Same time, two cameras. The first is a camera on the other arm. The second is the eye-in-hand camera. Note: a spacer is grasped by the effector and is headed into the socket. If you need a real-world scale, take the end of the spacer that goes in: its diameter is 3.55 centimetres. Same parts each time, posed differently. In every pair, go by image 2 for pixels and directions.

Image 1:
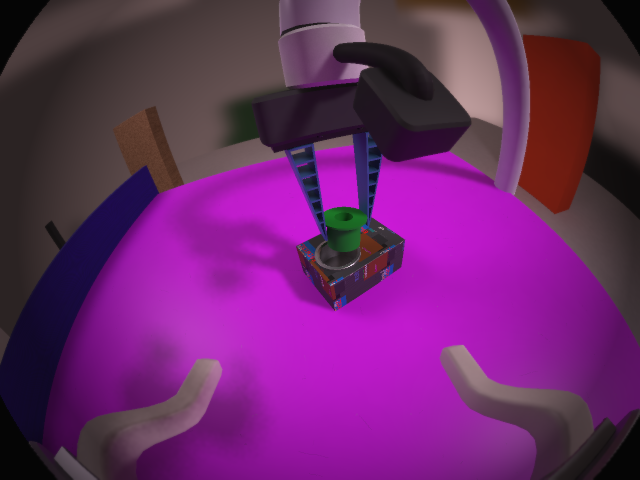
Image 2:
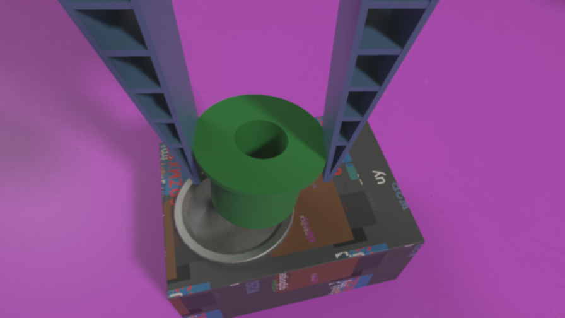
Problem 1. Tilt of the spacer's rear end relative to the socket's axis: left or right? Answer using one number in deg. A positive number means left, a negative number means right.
-8
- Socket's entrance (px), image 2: (234, 204)
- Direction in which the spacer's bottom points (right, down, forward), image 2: [-0.13, 0.65, 0.75]

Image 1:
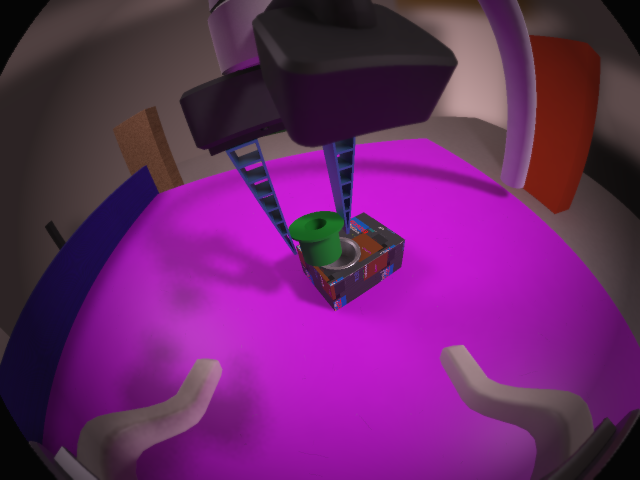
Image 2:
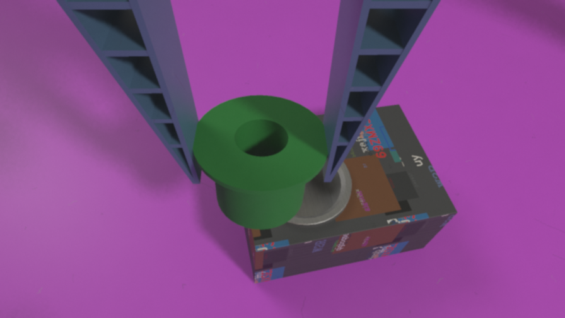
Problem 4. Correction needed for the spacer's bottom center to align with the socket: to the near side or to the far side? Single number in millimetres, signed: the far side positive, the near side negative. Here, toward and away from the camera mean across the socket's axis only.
29.0
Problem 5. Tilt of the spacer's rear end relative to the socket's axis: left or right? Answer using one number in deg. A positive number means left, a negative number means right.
2
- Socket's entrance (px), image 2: (302, 179)
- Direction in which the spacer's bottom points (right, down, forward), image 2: [-0.06, 0.68, 0.73]

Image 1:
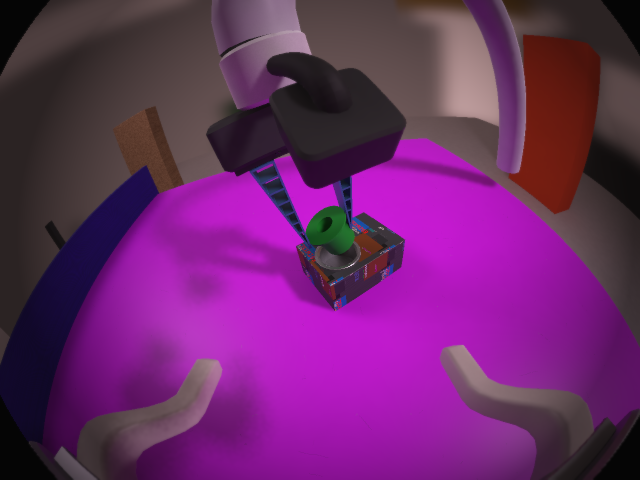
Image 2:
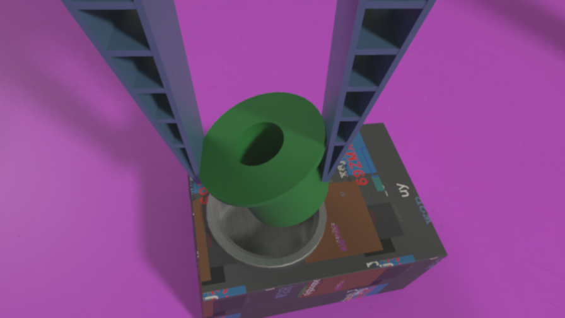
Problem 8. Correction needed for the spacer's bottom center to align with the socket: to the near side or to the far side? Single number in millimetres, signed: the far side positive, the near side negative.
-5.8
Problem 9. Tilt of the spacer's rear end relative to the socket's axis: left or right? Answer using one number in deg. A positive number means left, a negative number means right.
27
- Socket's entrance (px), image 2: (267, 208)
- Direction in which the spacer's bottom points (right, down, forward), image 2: [0.32, 0.55, 0.77]

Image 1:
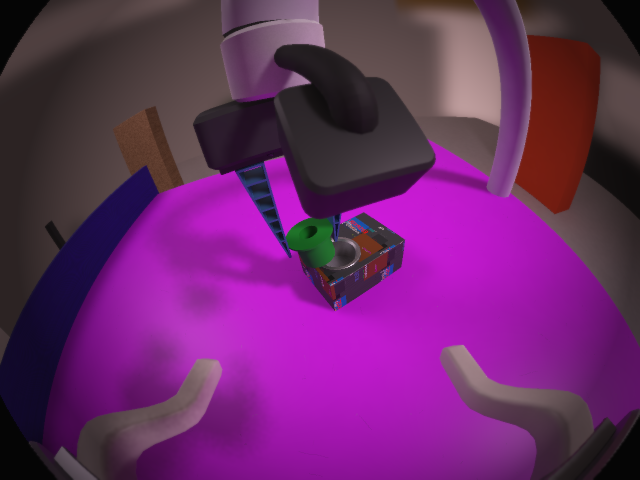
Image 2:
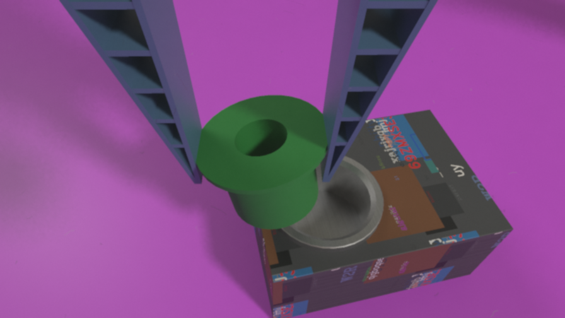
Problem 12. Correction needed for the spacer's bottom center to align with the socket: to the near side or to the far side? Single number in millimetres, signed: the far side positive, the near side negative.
9.2
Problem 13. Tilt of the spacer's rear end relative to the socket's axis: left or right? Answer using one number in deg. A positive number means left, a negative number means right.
10
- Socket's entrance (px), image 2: (325, 194)
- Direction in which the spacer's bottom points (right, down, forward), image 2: [0.15, 0.68, 0.72]
